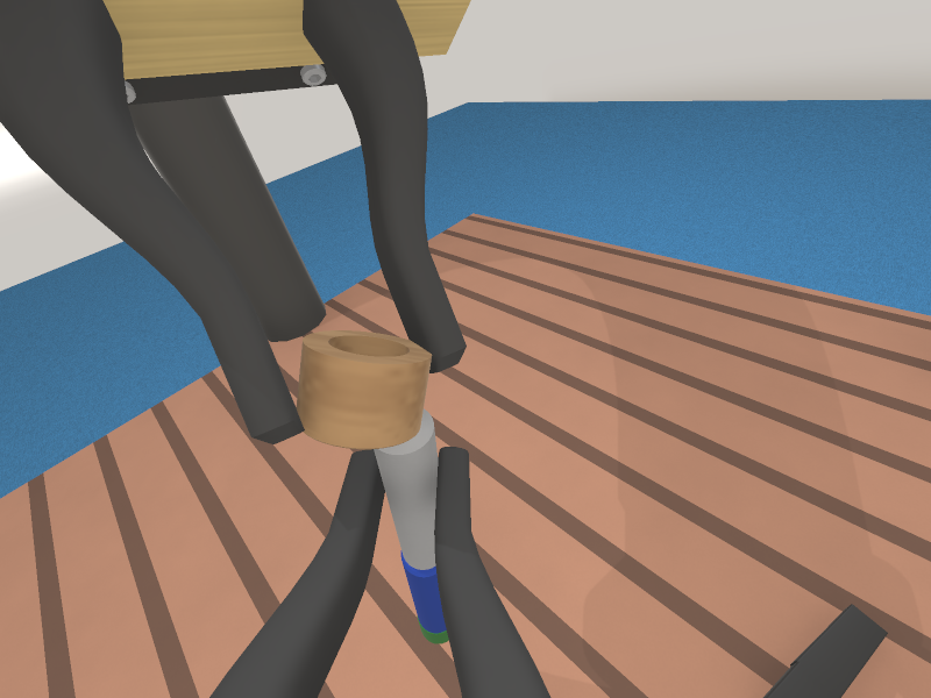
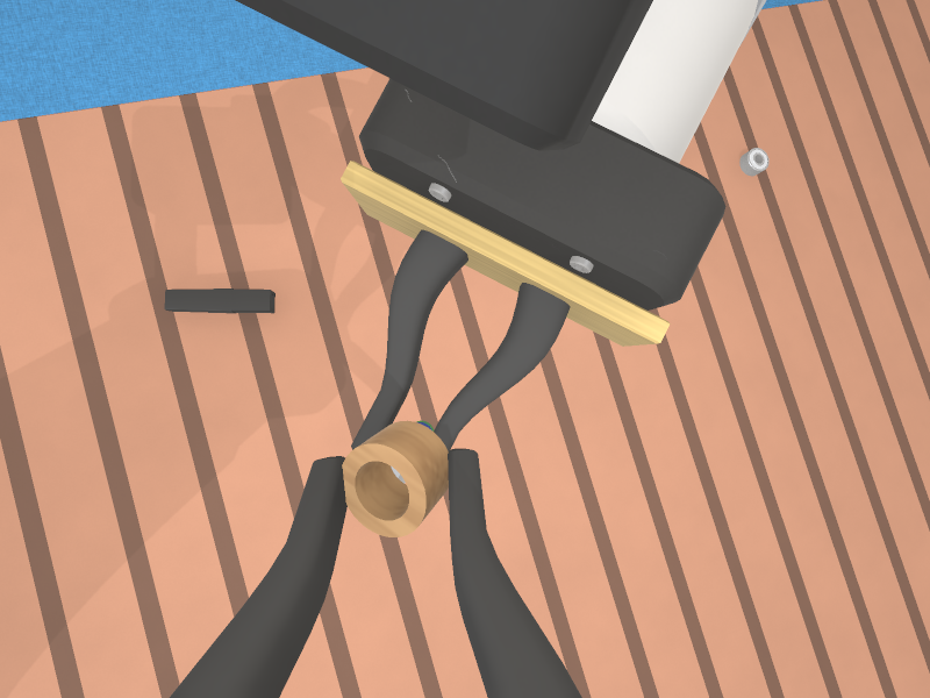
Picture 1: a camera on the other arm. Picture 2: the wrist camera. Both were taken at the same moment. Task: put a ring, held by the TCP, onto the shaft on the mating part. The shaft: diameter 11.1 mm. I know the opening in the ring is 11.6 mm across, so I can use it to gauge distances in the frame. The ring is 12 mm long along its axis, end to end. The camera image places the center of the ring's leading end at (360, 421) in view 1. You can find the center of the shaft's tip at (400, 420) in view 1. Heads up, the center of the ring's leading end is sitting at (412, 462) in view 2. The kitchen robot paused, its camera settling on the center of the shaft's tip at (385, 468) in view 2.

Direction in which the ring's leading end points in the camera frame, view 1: [-0.17, 0.97, 0.19]
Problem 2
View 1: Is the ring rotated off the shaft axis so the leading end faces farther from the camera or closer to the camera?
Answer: Closer
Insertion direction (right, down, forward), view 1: [0.02, 0.78, 0.63]
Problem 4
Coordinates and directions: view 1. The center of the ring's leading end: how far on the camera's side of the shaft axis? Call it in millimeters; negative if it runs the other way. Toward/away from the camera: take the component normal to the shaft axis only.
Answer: 3.1
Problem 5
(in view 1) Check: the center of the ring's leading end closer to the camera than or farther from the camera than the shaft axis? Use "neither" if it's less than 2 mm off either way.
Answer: Closer
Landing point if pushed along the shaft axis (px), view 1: (367, 445)
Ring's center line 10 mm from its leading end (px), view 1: (368, 358)
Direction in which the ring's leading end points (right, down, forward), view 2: [0.36, -0.17, 0.92]
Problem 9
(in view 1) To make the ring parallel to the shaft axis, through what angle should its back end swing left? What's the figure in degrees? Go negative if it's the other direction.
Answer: 19.3
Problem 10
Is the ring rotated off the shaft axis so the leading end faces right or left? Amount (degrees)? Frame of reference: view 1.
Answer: Left, 19.3°
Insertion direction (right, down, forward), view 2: [-0.03, 0.16, 0.99]
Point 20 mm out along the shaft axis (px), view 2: (366, 485)
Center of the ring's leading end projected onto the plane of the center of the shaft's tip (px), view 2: (415, 458)
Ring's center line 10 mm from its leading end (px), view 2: (387, 485)
